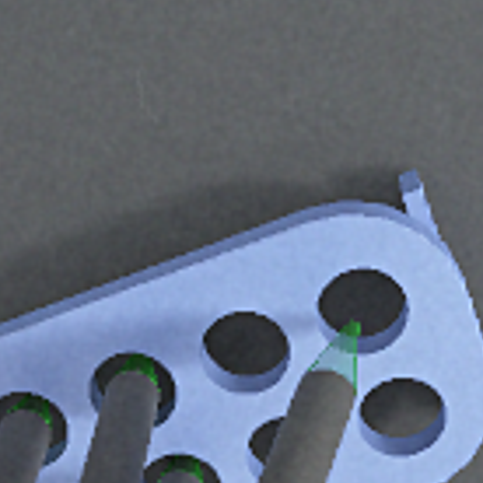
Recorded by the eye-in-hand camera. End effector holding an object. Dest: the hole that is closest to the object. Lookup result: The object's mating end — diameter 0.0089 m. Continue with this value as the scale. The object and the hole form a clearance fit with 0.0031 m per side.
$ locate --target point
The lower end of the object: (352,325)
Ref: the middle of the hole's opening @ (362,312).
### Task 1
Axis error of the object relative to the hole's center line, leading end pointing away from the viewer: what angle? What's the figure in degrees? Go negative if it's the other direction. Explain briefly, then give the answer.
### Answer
Leading end at (352,325)
30 mm back along its center line: (308,439)
If it were straight, that would be at (358,409)
The difference has a component of 30.5 px away from the viewer
At about 6.18 px/mm, that's 30.5 / 6.18 = 4.9 mm
Its tail end leans asin(4.9 / 30) = 9° that way, so its leading end points toward the viewer
Final answer: -9

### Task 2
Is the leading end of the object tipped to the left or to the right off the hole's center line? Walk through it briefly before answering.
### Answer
Leading end at (352,325)
30 mm back along its center line: (308,439)
If it were straight, that would be at (358,409)
The difference has a component of 52.2 px to the left
At about 6.97 px/mm, that's 52.2 / 6.97 = 7.5 mm
Its tail end leans asin(7.5 / 30) = 14° that way, so its leading end points to the right
Final answer: Right
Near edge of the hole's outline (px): (358,268)
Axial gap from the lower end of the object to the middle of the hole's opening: 2.6 mm
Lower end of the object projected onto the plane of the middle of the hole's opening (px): (352,318)
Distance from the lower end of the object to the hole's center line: 1.9 mm
